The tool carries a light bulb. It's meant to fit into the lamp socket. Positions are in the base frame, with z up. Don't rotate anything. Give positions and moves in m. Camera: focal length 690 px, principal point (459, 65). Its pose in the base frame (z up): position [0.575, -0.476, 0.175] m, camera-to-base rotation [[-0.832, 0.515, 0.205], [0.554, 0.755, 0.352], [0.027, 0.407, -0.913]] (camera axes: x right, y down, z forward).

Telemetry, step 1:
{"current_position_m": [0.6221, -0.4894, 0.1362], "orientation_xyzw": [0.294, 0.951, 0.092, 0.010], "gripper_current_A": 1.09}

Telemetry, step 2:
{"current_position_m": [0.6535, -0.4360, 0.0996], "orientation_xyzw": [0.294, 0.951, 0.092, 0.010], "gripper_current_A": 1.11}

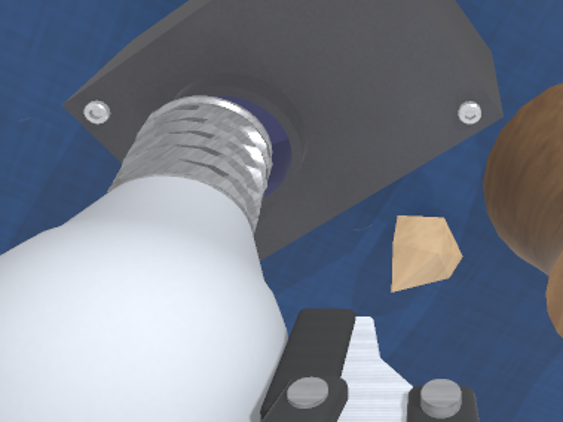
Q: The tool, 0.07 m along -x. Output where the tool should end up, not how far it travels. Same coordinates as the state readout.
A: [0.5835, -0.4360, 0.0996]

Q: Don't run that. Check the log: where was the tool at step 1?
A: [0.6221, -0.4894, 0.1362]

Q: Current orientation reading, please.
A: [0.294, 0.951, 0.092, 0.010]

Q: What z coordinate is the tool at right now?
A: 0.0996 m
